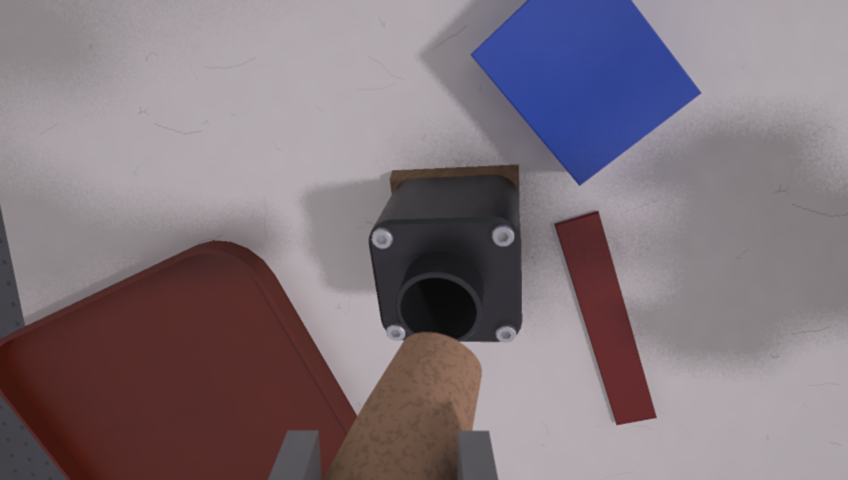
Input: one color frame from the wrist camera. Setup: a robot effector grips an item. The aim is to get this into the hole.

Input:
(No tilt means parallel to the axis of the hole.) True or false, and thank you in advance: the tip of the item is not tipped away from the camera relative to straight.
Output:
True
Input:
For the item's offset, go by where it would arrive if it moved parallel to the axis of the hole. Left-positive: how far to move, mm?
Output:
3 mm
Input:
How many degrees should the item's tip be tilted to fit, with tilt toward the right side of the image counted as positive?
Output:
-9°
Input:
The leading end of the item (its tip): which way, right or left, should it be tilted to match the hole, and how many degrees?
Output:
Left, 9°
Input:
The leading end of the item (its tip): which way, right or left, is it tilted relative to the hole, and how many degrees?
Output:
Right, 9°
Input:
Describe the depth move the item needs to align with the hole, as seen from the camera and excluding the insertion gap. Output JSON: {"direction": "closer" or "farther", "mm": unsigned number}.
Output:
{"direction": "farther", "mm": 12}
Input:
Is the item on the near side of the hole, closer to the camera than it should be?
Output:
Yes
